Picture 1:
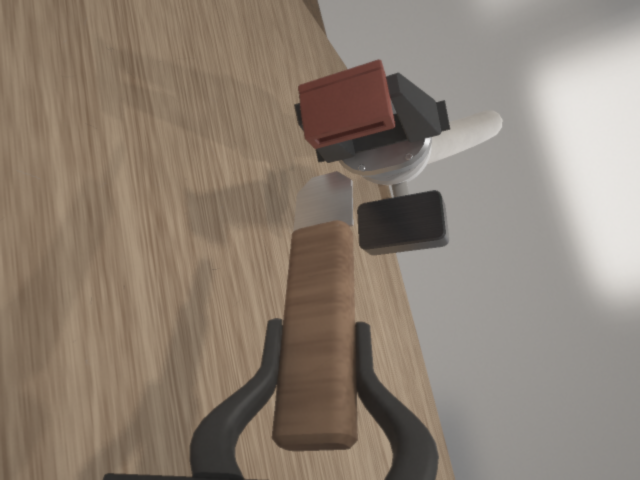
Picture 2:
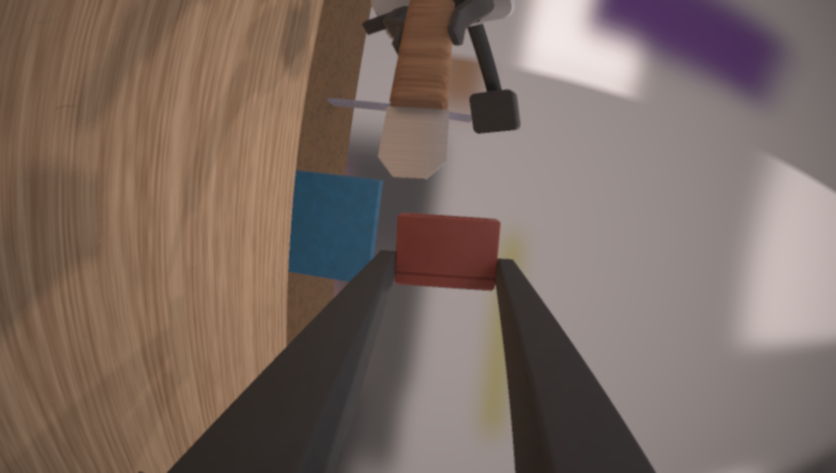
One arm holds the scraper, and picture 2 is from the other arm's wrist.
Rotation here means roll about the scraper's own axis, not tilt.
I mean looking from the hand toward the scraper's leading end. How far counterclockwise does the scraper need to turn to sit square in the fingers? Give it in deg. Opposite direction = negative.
-23
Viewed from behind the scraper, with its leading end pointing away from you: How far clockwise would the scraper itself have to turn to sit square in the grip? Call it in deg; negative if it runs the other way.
23
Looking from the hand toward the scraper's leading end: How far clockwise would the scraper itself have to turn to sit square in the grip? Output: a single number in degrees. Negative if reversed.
23
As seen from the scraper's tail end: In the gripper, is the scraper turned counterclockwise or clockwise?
counterclockwise
